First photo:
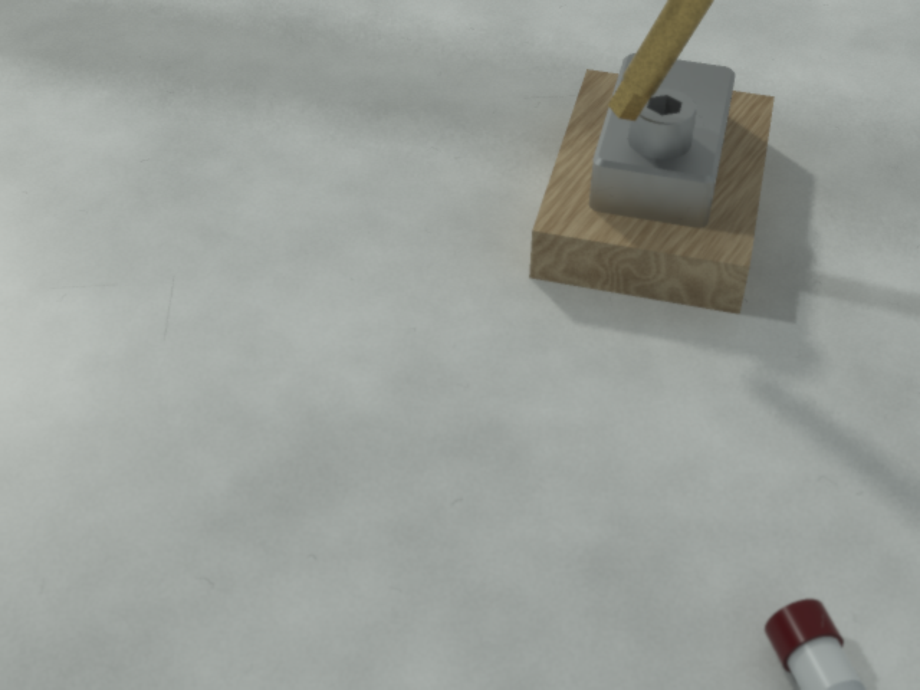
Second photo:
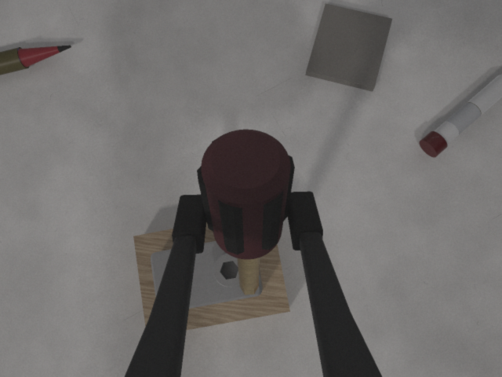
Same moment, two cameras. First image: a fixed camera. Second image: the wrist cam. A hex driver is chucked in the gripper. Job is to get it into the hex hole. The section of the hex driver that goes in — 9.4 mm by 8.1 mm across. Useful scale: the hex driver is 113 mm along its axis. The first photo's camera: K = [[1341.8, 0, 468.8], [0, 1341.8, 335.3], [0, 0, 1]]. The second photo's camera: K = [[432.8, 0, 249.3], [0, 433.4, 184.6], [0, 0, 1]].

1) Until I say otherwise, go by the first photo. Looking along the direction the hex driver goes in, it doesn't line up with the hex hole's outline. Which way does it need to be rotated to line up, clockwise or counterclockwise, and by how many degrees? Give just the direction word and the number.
counterclockwise 8

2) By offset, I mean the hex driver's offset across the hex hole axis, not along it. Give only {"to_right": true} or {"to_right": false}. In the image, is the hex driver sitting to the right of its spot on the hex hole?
{"to_right": false}

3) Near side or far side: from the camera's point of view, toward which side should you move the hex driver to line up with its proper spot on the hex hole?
Far side

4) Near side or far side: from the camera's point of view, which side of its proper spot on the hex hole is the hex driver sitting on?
Near side

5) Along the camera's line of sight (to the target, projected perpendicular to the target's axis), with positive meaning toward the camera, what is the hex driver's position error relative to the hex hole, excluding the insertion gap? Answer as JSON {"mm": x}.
{"mm": 7.8}

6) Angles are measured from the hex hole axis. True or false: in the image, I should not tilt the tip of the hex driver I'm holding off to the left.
True

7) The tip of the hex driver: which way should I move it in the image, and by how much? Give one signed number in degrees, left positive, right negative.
-20°

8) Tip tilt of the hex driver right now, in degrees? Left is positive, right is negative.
+20°

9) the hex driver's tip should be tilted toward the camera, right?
yes
